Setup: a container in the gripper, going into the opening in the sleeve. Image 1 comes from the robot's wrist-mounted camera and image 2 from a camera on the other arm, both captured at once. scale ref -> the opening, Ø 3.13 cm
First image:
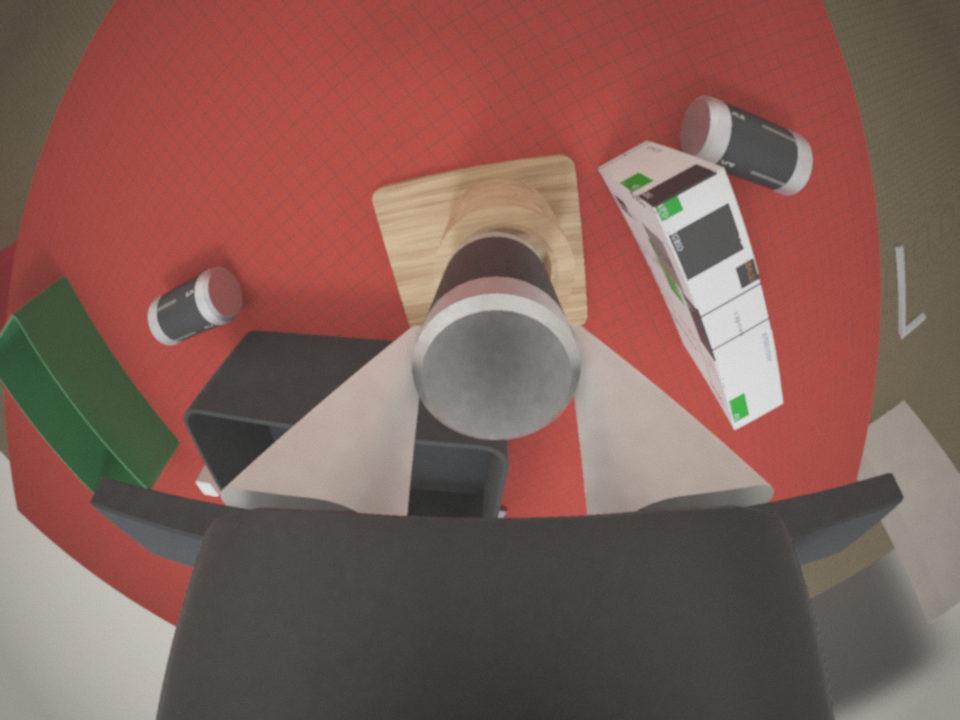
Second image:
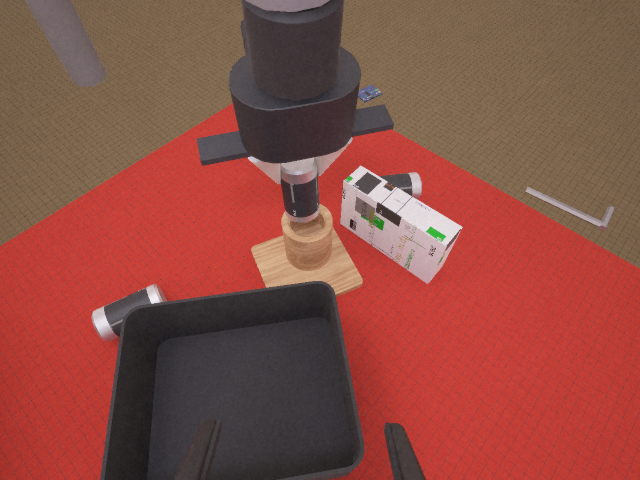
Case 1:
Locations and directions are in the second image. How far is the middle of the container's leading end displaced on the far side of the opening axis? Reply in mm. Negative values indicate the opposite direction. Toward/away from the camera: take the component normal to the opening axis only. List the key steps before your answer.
The second image: leading end at (302, 211), opening at (307, 221)
The first image: leading end at (495, 280), opening at (504, 275)
Let g be the gap along the axis, d the offset away from the second image's camera, and s the offset to the right in the second image
s ≈ -3.6 mm
In the second image it looks 8.4 mm out along the axis: 0.6 g + 0.8 d + 0.01 s = 8.4
In the first image it looks 1.4 mm out along the axis: 0.4 g - 0.89 d + 0.23 s = 1.4
Solving: g = 10.9 mm, d = 2.4 mm
So: 2.4

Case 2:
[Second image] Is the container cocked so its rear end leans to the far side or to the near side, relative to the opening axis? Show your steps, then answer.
Leading end at (302, 211)
50 mm back along its center line: (297, 166)
If it were straight, that would be at (299, 172)
The difference has a component of 5.5 px to the far side
At about 0.94 px/mm, that's 5.5 / 0.94 = 5.9 mm
Its rear end leans asin(5.9 / 50) = 7° that way, so its leading end points to the near side
So: far side

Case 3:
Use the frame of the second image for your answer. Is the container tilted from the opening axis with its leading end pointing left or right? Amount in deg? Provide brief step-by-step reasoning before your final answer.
Leading end at (302, 211)
50 mm back along its center line: (297, 166)
If it were straight, that would be at (299, 172)
The difference has a component of 1.6 px left
At about 1.28 px/mm, that's 1.6 / 1.28 = 1.2 mm
Its rear end leans asin(1.2 / 50) = 1° that way, so its leading end points right
So: right, 1 degree

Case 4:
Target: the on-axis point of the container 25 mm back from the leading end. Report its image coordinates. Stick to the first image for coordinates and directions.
(495, 311)

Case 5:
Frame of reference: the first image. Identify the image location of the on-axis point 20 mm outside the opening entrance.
(506, 303)

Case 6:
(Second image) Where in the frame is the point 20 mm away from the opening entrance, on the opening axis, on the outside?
(306, 207)

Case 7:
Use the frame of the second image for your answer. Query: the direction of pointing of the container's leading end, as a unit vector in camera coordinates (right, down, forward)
[0.04, 0.65, 0.76]

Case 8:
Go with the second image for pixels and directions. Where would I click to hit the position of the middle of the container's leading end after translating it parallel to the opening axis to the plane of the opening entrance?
(303, 219)

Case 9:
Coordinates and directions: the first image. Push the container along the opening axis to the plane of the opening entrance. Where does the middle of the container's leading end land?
(495, 266)
